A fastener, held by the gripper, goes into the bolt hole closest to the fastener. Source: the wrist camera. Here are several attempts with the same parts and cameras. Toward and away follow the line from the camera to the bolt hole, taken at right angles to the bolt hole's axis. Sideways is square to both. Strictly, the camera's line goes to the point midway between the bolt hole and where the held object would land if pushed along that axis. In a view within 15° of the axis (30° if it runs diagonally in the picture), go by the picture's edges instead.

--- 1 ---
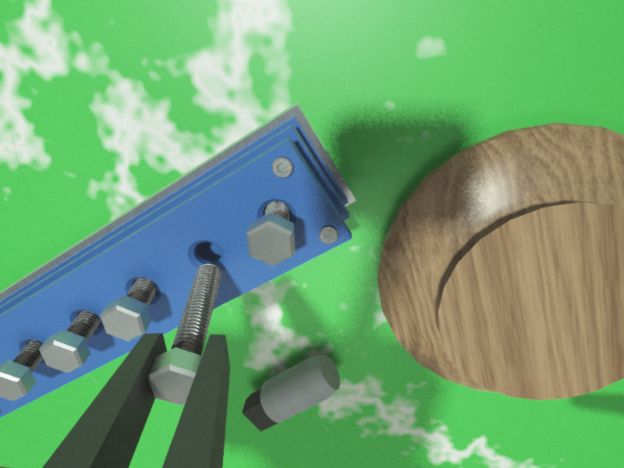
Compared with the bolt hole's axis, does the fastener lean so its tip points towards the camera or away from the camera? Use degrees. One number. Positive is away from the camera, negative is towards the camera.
-1
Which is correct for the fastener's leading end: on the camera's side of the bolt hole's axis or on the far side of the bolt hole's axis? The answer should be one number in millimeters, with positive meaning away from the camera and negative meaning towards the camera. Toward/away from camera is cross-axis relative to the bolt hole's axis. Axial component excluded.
2.8

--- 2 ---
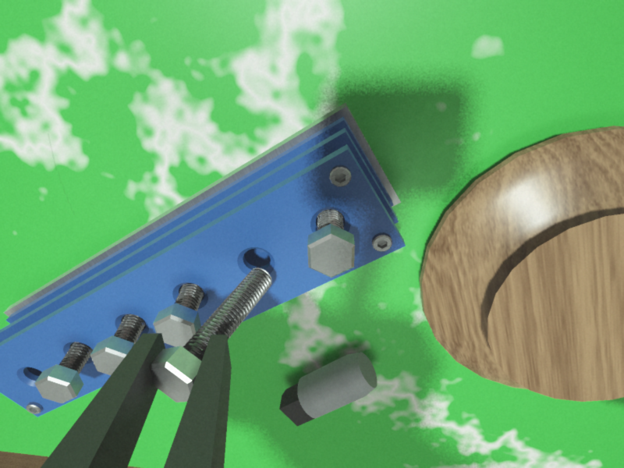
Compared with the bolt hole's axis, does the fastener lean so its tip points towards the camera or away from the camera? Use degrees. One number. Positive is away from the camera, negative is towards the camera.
-6
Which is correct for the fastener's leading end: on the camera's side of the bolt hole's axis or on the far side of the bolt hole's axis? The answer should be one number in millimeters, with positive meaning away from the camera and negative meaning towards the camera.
1.9

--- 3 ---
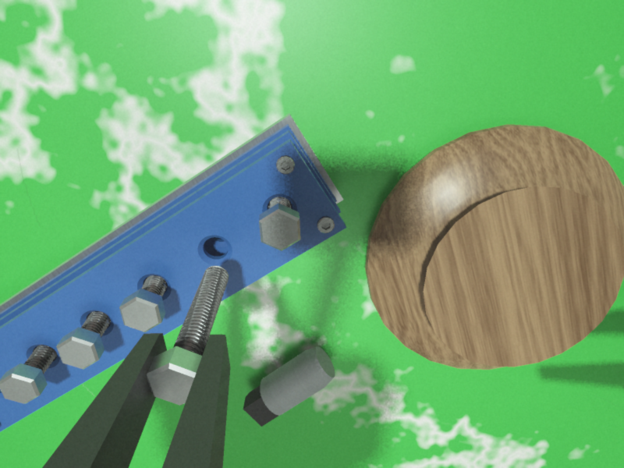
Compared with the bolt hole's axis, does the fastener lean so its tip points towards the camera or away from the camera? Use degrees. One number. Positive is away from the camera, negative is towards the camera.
-7

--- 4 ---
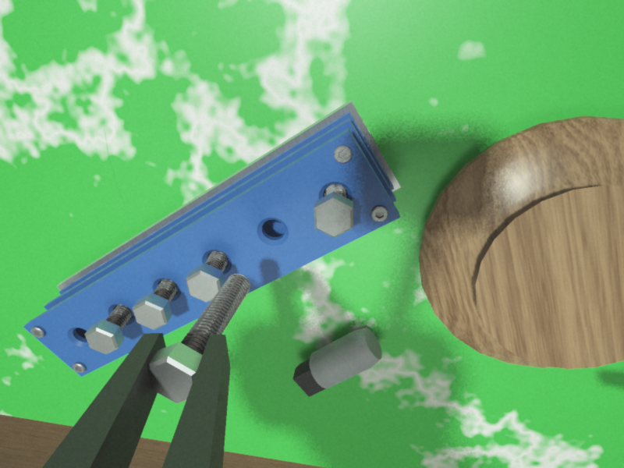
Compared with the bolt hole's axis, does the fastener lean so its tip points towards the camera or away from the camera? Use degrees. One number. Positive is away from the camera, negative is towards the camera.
1
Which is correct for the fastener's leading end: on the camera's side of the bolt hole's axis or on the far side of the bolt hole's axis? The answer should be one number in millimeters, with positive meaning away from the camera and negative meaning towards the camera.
5.9

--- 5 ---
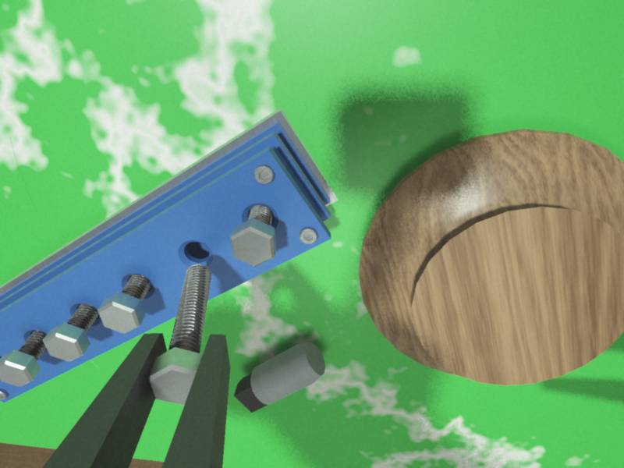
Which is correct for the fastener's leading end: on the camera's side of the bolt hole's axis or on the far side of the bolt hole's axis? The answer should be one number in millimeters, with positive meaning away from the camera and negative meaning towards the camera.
-3.5
